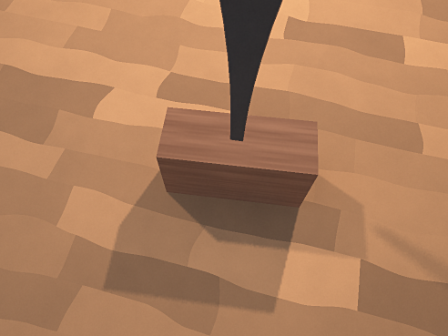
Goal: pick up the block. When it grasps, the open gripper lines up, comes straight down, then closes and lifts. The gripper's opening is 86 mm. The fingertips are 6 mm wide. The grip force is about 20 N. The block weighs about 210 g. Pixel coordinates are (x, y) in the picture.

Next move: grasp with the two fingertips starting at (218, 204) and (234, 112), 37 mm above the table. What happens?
It's held firmly, and lifts cleanly.
